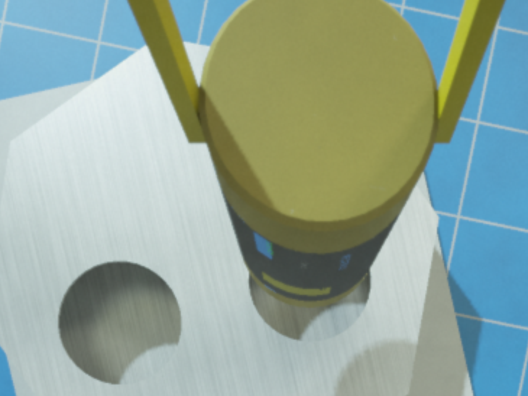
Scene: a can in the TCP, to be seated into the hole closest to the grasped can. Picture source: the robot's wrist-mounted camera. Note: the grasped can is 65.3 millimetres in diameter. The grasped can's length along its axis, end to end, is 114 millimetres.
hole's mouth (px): (309, 280)
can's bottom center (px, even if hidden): (308, 238)
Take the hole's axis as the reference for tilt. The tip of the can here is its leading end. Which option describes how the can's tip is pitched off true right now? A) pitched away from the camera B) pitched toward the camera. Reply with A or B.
A
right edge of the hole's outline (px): (371, 277)
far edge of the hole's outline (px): (306, 218)
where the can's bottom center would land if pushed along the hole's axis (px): (309, 267)
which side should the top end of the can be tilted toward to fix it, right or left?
left
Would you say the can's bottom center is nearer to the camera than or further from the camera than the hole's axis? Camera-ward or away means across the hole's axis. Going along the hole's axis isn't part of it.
further
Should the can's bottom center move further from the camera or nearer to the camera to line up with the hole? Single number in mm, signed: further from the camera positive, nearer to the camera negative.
-7.0
